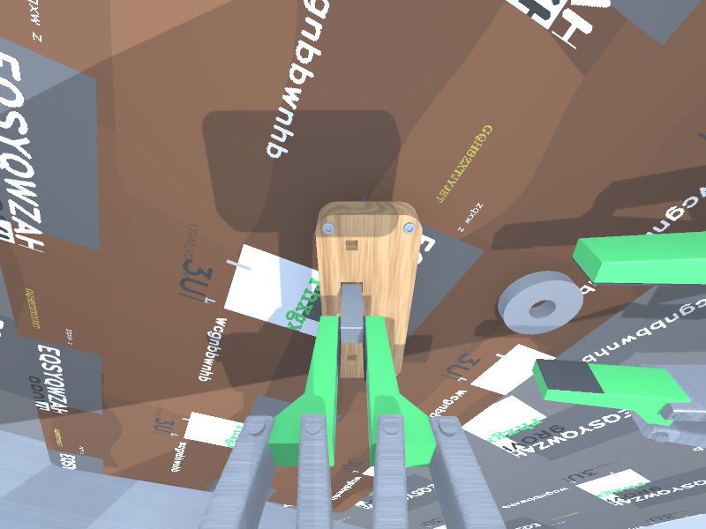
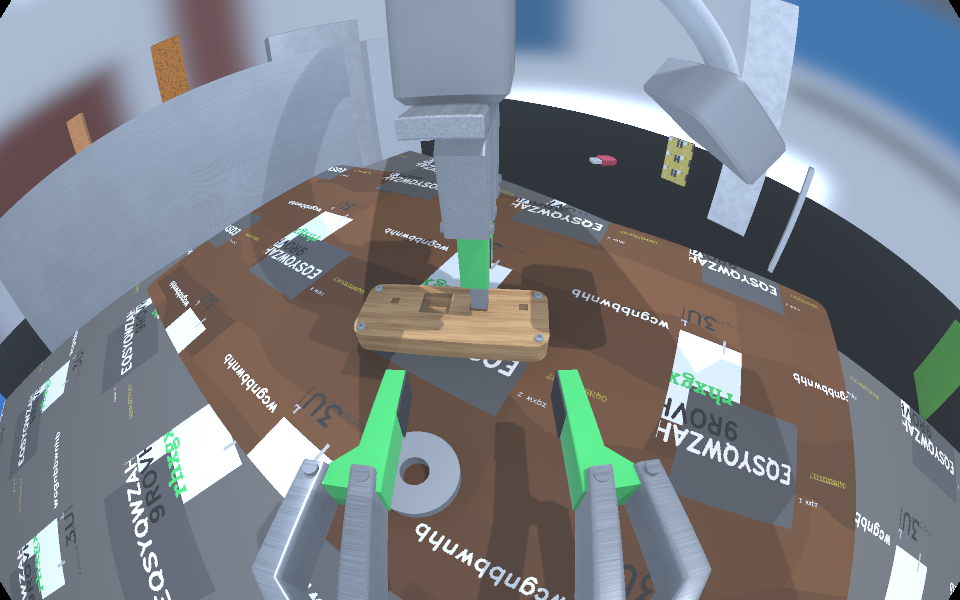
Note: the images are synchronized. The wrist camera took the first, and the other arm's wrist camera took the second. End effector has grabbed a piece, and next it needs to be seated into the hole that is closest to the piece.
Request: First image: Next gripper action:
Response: It's lined up and straight, so push it straight in.
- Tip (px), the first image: (351, 291)
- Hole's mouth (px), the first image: (351, 290)
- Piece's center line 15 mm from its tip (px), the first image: (352, 315)
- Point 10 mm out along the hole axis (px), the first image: (351, 305)
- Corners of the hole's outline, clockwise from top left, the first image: (340, 281), (362, 281), (362, 298), (341, 298)
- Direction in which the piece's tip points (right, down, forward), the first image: [0.00, -0.55, 0.83]
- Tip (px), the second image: (479, 303)
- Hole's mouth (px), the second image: (479, 304)
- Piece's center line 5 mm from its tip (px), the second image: (479, 296)
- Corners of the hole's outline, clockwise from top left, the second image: (471, 298), (488, 299), (487, 311), (469, 310)
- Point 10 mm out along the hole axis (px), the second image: (478, 291)
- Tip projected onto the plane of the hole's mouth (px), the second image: (480, 304)
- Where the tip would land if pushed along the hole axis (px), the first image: (352, 289)

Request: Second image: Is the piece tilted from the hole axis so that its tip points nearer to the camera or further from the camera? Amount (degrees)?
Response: 0°

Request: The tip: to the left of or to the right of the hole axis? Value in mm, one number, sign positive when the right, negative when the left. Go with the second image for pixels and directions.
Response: 0.4
